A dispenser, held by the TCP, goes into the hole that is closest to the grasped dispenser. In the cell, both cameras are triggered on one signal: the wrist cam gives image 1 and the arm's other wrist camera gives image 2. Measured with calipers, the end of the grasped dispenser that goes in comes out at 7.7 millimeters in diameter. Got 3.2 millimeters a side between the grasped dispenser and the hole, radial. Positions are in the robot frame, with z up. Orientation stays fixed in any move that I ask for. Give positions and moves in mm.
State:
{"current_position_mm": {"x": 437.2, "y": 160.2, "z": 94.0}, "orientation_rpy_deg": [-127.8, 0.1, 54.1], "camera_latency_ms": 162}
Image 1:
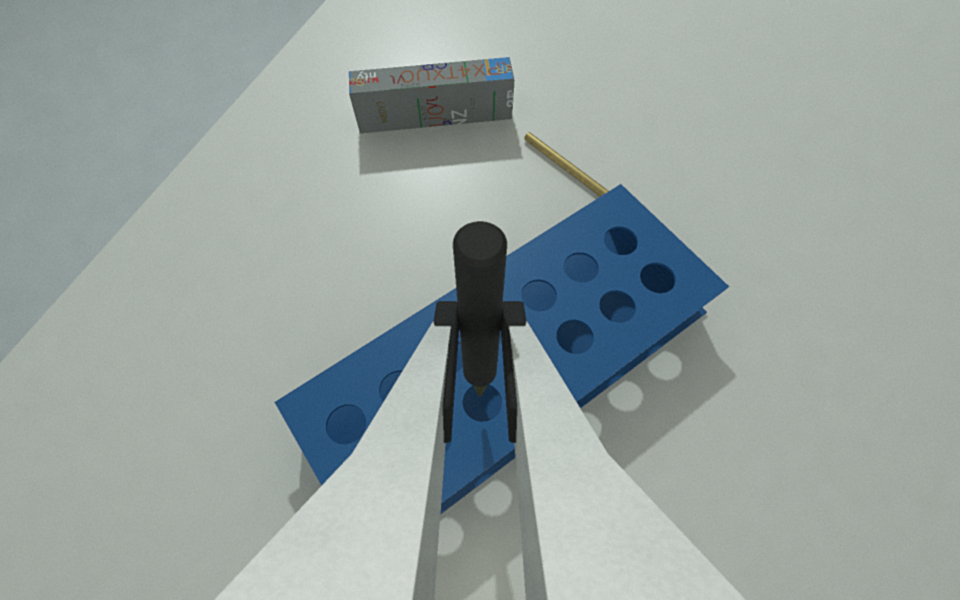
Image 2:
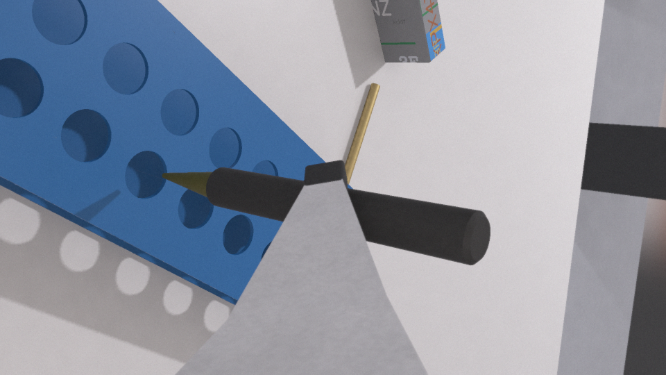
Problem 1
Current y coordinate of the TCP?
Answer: 160.2 mm

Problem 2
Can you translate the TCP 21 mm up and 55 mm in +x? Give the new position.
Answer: {"x": 492.2, "y": 160.2, "z": 115.0}
